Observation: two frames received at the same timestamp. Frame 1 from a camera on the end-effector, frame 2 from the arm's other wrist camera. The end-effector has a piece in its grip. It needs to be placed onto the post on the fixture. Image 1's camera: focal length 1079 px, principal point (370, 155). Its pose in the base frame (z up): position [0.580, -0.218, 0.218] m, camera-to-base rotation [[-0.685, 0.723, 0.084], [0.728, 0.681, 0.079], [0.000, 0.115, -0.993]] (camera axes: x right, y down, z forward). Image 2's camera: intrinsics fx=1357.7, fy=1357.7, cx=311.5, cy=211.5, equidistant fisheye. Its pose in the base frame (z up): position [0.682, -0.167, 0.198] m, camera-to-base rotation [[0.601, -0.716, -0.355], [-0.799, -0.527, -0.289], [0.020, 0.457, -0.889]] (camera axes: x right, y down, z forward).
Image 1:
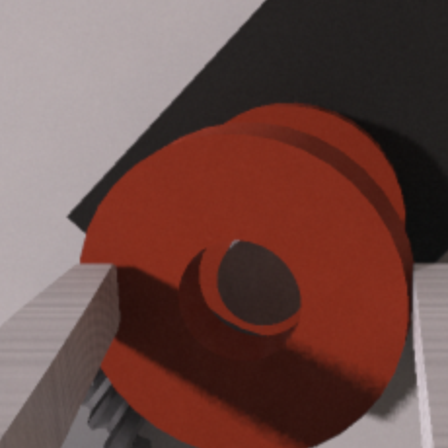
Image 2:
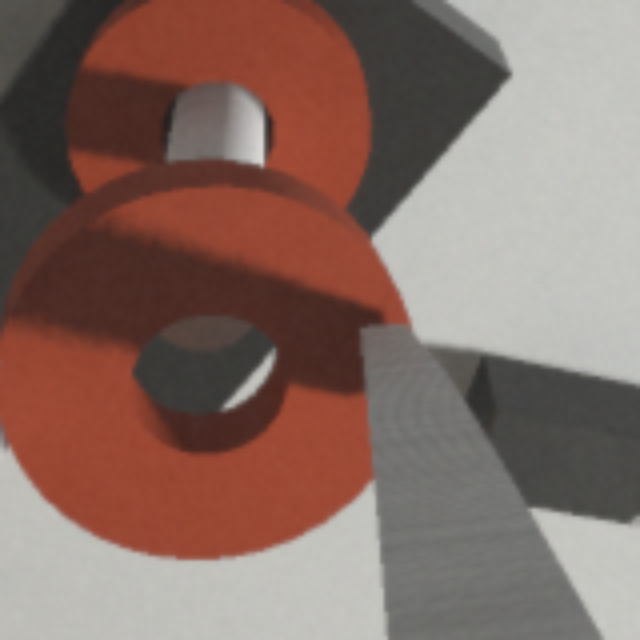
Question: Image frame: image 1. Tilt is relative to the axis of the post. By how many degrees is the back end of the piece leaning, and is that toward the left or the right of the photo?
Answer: 8.7°, toward the left.
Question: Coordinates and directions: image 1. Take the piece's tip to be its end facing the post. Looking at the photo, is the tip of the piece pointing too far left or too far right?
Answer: It's pointing too far right.
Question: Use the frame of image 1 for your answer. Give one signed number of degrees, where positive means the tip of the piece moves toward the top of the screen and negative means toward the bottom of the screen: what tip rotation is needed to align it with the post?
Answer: -5.2
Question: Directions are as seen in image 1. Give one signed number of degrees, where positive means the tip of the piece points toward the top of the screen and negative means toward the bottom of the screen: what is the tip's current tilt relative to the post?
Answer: 5.2
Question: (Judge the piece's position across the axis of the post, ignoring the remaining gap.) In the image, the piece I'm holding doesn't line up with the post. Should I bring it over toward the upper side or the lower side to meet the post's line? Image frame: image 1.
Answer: lower
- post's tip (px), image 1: (263, 280)
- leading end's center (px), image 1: (256, 279)
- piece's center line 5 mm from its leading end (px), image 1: (247, 291)
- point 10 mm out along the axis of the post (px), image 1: (255, 298)
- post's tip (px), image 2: (200, 300)
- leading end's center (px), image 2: (201, 348)
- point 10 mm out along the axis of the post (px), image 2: (195, 350)
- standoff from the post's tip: 6.9 mm
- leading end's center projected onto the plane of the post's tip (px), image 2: (204, 314)
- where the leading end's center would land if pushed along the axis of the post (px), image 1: (262, 268)
